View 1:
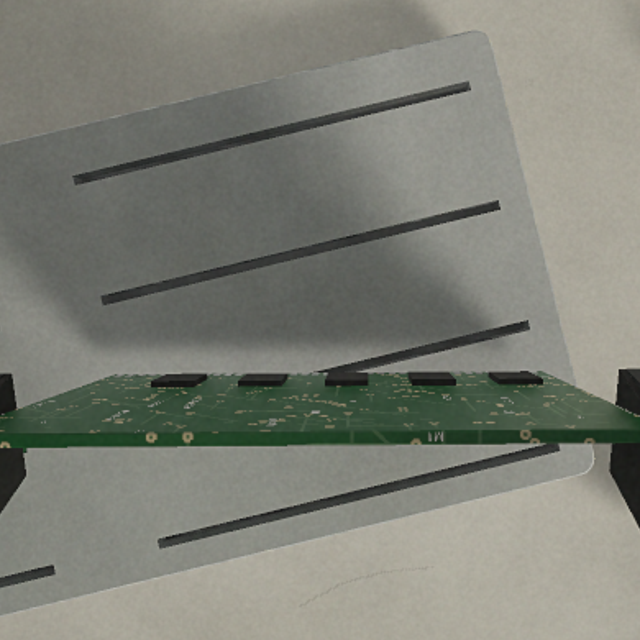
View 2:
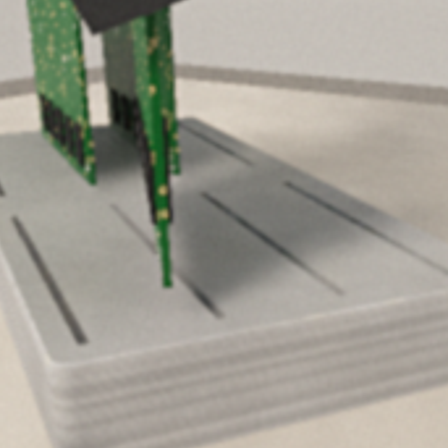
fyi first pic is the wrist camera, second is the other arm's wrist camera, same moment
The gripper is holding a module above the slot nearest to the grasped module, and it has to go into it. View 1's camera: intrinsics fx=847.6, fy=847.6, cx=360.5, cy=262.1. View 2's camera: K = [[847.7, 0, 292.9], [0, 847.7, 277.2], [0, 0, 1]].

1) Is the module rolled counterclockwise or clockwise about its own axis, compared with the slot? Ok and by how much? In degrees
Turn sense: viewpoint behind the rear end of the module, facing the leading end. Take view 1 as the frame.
13.2° clockwise
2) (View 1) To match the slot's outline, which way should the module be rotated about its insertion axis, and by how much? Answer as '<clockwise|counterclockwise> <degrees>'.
counterclockwise 13.2
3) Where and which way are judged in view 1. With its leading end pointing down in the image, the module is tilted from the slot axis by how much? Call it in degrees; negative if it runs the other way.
0.0
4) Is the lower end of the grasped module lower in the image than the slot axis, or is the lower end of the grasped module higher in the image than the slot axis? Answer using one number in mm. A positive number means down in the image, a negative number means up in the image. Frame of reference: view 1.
0.0
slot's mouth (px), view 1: [329, 373]
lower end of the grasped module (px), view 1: [328, 377]
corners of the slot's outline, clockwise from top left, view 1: [135, 415], [520, 321], [523, 331], [138, 425]
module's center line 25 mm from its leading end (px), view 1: [323, 393]
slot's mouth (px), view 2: [156, 250]
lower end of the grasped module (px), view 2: [154, 220]
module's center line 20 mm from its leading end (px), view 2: [148, 126]
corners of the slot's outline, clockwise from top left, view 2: [109, 206], [117, 205], [224, 314], [214, 316]
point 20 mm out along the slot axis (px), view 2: [150, 159]
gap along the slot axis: 6.7 mm
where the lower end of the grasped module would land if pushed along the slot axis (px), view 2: [156, 250]
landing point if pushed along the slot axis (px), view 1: [330, 373]
